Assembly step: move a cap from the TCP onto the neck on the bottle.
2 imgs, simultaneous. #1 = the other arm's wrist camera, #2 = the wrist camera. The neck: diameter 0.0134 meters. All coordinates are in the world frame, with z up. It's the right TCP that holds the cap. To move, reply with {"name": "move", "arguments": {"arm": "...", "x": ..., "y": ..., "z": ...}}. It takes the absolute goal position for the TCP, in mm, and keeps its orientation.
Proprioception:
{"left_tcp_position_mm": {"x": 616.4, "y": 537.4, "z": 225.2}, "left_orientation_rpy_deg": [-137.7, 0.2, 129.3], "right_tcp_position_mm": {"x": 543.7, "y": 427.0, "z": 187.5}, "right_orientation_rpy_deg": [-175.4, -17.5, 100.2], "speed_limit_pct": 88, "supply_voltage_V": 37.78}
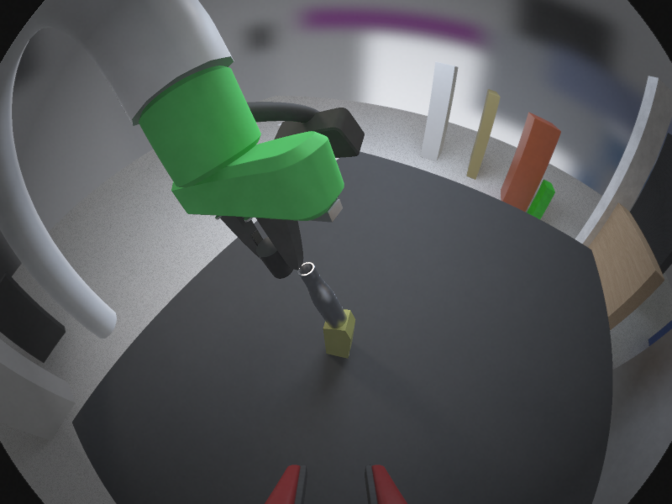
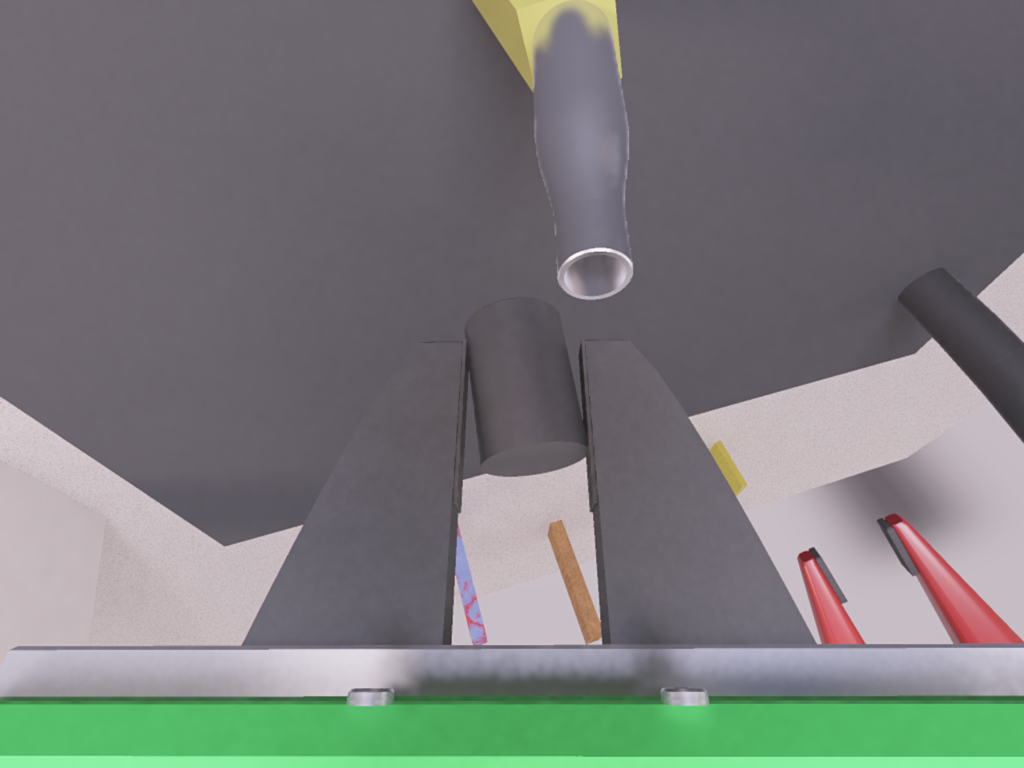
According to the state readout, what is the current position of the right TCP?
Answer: {"x": 543.7, "y": 427.0, "z": 187.5}
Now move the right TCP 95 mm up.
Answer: {"name": "move", "arguments": {"arm": "right", "x": 543.7, "y": 427.0, "z": 282.5}}
